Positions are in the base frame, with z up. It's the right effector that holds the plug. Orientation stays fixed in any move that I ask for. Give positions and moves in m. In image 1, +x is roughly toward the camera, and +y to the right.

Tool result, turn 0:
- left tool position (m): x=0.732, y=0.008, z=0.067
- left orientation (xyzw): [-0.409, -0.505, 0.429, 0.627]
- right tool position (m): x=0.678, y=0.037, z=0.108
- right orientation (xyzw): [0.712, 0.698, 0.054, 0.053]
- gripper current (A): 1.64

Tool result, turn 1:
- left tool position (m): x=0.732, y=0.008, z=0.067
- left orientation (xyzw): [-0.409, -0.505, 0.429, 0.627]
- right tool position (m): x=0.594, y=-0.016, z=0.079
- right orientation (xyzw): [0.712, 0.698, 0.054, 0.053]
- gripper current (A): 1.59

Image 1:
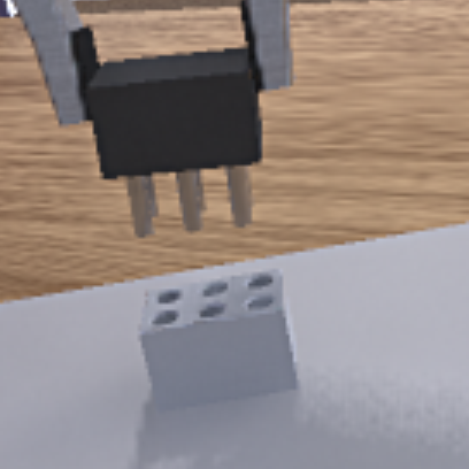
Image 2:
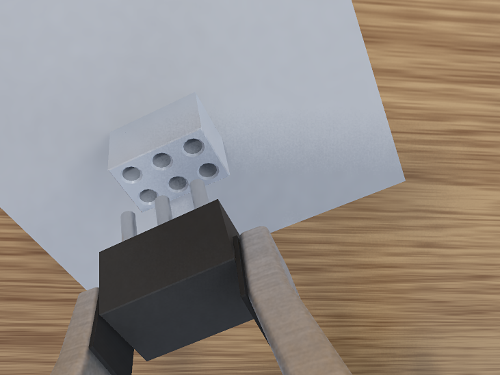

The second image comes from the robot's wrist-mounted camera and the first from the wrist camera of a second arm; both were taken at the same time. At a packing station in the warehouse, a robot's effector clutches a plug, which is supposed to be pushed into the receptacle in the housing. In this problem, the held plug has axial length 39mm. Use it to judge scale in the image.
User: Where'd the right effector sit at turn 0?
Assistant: x=0.678, y=0.037, z=0.108
